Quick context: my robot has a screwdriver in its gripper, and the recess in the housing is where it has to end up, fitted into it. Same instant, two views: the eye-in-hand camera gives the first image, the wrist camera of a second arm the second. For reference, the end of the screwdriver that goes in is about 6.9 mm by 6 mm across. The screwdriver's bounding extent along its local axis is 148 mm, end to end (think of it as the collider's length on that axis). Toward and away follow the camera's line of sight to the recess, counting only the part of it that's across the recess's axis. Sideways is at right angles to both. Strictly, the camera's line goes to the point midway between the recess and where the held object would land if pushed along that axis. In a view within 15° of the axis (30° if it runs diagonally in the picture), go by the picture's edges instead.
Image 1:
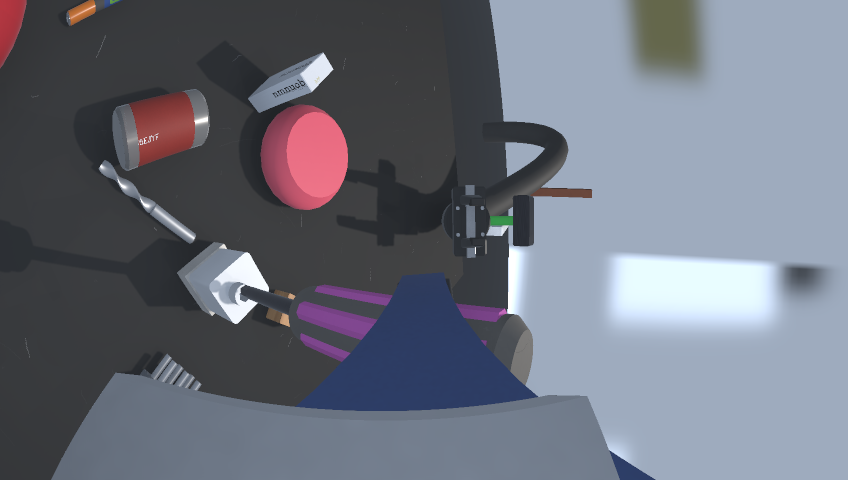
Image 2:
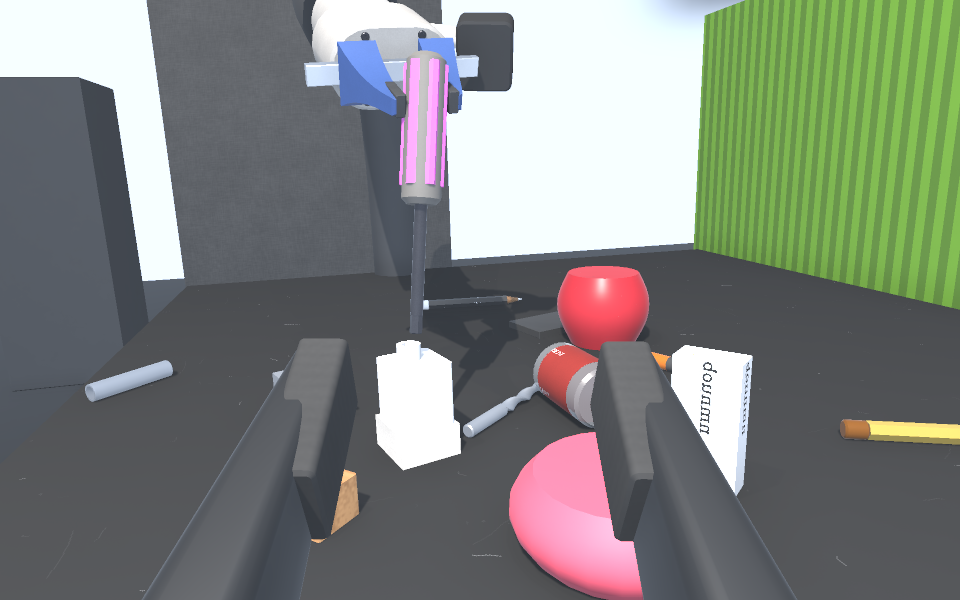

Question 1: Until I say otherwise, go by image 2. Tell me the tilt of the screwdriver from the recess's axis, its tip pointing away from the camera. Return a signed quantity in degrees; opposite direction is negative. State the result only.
-10
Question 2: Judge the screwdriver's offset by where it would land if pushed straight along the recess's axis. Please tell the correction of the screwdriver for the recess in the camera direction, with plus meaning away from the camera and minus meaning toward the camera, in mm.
-1.7 mm
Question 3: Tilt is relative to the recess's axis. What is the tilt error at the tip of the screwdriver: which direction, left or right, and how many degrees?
Left, 5°
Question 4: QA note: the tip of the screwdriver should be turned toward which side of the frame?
Right
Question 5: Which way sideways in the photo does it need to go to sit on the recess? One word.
left
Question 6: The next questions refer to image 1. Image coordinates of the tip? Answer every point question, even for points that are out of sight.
[245, 290]
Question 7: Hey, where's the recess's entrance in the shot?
[244, 295]
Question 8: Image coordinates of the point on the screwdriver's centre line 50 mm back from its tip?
[285, 305]
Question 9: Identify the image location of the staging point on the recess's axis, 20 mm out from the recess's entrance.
[263, 302]
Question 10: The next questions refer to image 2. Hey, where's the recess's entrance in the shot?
[408, 344]
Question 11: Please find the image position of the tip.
[415, 333]
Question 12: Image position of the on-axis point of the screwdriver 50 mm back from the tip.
[419, 240]
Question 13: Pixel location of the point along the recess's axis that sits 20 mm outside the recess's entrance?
[406, 308]
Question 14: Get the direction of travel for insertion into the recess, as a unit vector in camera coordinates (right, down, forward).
[0.03, 0.97, 0.22]
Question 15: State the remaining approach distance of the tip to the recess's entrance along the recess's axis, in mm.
5.2 mm
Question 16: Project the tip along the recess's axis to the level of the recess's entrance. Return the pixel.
[416, 342]
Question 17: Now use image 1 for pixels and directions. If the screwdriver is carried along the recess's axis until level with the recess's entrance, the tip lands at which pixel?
[240, 289]
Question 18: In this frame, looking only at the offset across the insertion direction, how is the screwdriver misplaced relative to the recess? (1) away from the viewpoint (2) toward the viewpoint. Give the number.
2
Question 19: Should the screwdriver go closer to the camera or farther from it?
Farther
